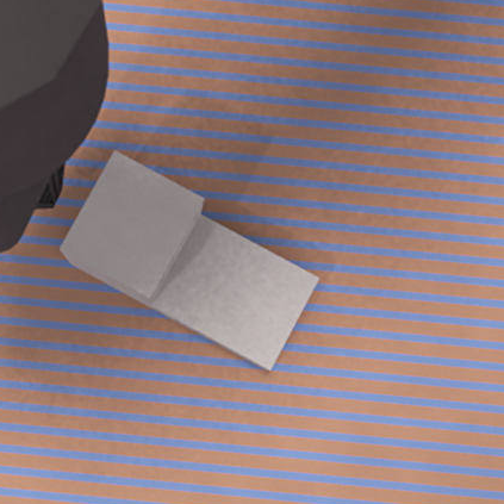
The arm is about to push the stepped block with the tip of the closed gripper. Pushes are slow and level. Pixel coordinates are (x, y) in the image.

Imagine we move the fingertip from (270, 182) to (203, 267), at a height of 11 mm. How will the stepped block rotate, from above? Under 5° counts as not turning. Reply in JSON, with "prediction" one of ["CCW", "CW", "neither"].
{"prediction": "CW"}

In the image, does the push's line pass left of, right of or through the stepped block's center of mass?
Right of it

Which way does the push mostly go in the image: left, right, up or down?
down
